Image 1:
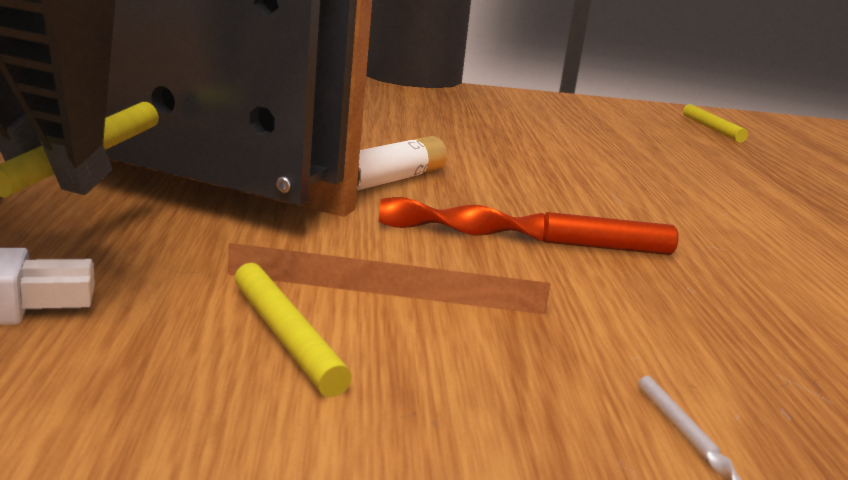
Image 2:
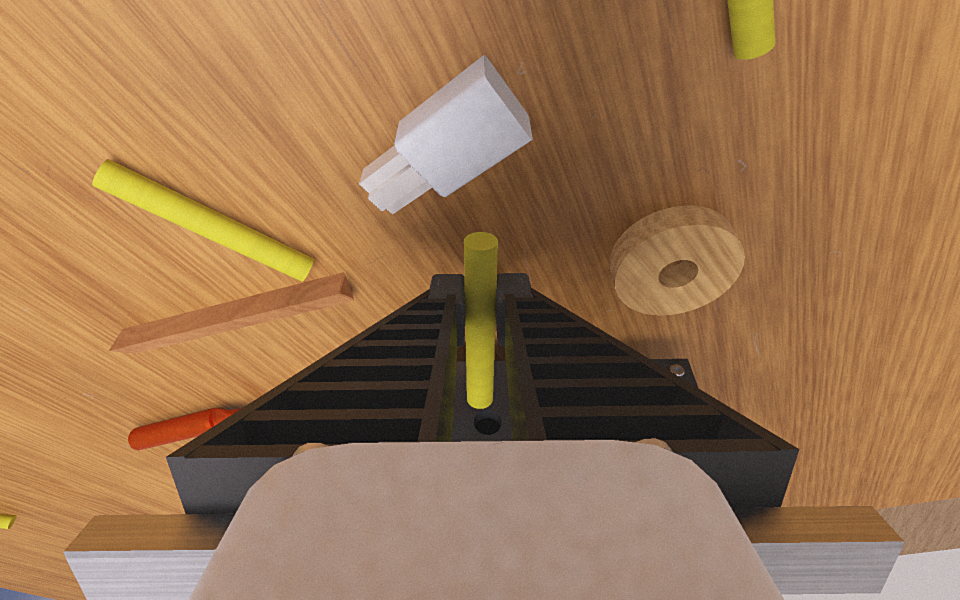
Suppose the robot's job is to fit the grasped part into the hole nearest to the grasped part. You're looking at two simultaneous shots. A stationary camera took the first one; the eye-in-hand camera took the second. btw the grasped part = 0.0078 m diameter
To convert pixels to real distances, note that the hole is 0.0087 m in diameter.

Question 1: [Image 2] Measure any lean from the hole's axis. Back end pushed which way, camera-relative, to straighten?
Toward the camera.
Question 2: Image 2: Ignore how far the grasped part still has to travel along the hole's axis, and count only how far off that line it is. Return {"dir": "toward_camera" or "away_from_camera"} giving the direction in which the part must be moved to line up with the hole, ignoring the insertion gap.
{"dir": "toward_camera"}
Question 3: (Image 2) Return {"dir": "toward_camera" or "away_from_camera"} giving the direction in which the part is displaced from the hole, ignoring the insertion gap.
{"dir": "away_from_camera"}
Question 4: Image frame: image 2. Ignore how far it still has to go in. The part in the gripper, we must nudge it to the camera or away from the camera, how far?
To the camera, 2.2 mm.
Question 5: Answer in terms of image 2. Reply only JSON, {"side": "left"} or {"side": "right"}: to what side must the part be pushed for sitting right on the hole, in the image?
{"side": "right"}
